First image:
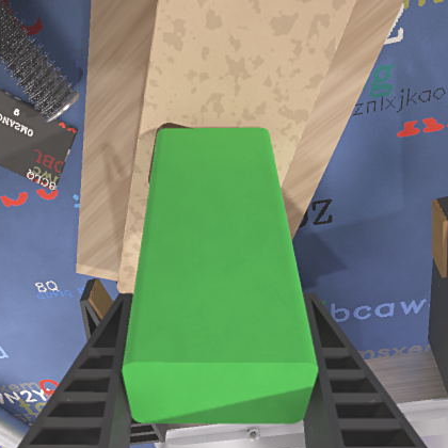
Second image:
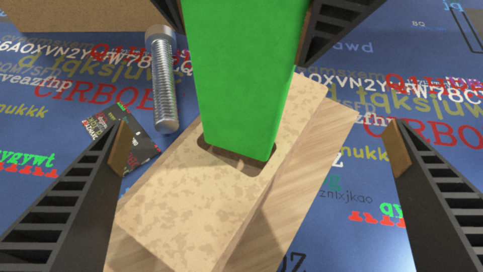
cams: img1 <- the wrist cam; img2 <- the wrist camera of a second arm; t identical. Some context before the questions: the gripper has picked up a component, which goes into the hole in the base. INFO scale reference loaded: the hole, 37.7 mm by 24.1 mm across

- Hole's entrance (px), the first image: (209, 169)
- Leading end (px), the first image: (212, 160)
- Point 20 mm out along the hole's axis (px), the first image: (207, 203)
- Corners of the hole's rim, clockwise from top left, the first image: (158, 119), (277, 148), (253, 213), (146, 189)
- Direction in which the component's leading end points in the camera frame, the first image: [0.02, -0.74, 0.68]
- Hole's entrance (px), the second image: (236, 143)
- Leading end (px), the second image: (241, 135)
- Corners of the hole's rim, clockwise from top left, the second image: (220, 112), (279, 144), (255, 180), (193, 143)
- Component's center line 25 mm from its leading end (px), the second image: (243, 106)
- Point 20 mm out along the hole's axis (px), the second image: (236, 120)
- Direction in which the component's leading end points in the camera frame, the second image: [-0.03, 0.52, 0.85]
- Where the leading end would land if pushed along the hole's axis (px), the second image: (241, 137)
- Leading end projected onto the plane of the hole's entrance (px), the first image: (212, 157)
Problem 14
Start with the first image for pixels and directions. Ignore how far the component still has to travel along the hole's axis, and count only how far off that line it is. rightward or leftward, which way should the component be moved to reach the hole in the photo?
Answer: leftward
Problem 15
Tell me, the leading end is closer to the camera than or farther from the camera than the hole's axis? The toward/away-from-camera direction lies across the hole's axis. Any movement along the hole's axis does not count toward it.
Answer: Closer
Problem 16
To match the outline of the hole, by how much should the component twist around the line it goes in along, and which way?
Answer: Clockwise, 13.8°.
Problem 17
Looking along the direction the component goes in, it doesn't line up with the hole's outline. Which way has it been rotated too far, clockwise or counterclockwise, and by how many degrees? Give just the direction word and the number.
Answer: counterclockwise 13.8
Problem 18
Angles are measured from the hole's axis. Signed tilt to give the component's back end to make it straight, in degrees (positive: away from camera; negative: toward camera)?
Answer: -1.8°
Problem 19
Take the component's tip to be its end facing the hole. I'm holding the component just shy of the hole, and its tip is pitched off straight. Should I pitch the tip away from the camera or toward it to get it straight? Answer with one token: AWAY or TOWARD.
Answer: AWAY
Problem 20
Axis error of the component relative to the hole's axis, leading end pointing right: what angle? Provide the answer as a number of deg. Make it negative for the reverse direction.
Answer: -2.2
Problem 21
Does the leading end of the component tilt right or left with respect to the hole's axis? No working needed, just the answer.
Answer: Left
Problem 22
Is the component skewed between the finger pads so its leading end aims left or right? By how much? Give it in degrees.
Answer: 0.0 degrees
